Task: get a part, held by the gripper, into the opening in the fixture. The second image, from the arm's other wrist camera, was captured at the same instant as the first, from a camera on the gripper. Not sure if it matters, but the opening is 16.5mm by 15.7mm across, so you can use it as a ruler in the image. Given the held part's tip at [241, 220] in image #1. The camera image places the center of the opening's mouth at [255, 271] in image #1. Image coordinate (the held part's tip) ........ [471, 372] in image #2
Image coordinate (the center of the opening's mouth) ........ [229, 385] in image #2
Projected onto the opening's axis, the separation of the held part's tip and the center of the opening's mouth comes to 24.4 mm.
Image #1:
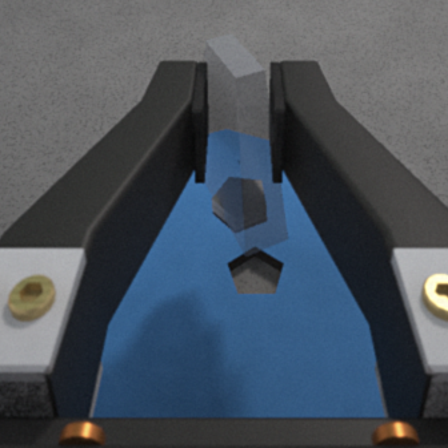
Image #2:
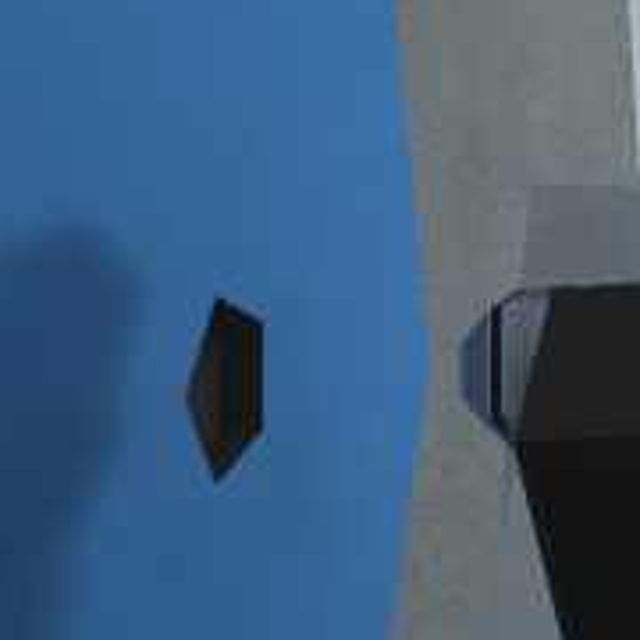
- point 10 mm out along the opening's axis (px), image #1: [256, 246]
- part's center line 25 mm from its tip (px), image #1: [238, 143]
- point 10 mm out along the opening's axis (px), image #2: [335, 378]
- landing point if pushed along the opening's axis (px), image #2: [197, 388]
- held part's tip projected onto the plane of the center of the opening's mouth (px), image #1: [241, 286]

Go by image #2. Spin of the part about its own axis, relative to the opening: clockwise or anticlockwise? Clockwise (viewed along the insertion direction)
anticlockwise

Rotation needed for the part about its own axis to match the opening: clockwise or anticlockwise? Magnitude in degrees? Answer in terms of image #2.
24.2° clockwise

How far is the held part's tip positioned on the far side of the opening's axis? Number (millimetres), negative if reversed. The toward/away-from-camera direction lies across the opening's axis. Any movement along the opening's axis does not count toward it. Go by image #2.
-6.1

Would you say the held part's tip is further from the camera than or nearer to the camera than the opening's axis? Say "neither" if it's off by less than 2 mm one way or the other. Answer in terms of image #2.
nearer

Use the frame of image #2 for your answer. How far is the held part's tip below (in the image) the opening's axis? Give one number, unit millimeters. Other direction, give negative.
0.1
